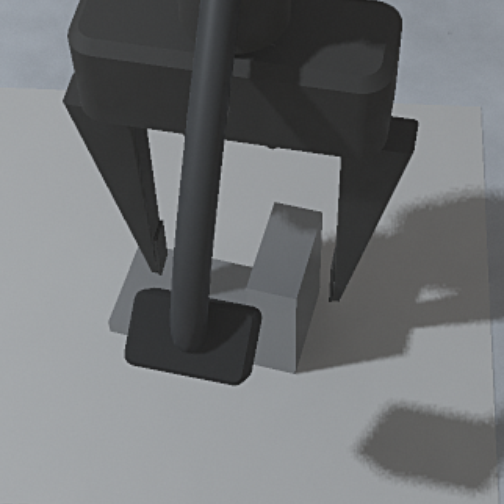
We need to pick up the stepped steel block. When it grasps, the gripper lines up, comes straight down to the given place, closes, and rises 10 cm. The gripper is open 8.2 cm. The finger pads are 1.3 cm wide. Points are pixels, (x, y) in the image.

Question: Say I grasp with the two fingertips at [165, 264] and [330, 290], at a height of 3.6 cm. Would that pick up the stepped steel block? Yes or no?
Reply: Yes
